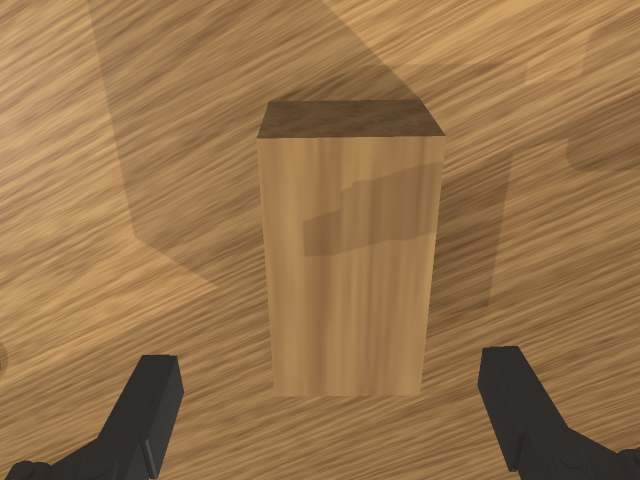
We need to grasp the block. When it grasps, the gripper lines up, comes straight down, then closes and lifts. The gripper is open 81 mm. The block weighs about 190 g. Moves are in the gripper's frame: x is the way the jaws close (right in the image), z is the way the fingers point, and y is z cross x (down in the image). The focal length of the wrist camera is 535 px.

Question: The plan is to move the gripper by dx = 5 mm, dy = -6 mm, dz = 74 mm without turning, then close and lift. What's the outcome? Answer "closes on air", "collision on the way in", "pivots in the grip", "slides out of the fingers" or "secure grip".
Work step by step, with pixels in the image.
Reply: Open fingertips: [233, 229] and [442, 223]
Their height above the table: 27 mm
Way in: clear.
The fingers overlap it by 21 mm from their tips.
Width at the pads: 59 mm
Once gripped, the pads press on it head-on.
Weight: about 190 g
Center of mass: [346, 251], 13 mm horizontally from the middle of where it's gripped
The pads can hold that.
Answer: secure grip

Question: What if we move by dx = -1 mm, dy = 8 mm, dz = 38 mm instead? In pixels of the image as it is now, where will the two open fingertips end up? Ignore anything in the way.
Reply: [208, 315] and [445, 309]

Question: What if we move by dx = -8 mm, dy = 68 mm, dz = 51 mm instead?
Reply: [213, 415] and [408, 410]
